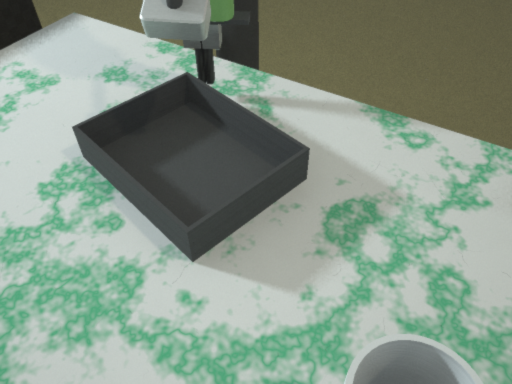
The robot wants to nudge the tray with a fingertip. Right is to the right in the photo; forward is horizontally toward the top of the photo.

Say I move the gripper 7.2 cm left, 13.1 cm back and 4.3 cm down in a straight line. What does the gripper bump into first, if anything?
The tray
